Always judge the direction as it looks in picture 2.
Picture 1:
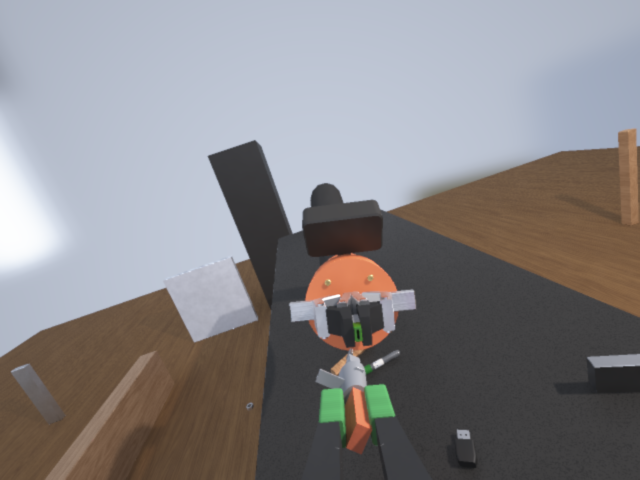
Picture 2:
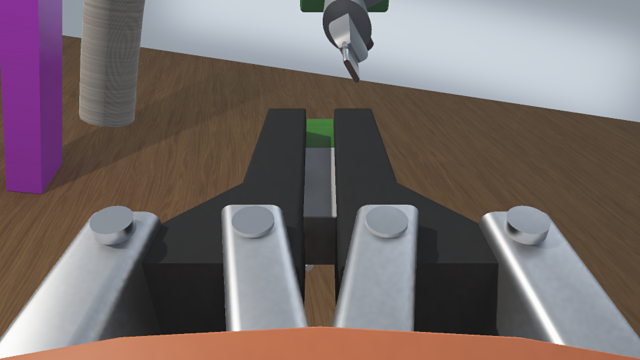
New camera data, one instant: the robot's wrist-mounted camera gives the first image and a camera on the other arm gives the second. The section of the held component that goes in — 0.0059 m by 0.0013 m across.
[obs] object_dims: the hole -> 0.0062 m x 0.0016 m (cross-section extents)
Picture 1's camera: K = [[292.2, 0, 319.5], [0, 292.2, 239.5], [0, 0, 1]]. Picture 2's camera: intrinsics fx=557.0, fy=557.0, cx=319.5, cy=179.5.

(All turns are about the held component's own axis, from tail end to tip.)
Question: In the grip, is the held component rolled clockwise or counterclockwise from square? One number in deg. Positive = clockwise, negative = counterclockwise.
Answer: -29
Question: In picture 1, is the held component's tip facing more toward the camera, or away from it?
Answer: Away
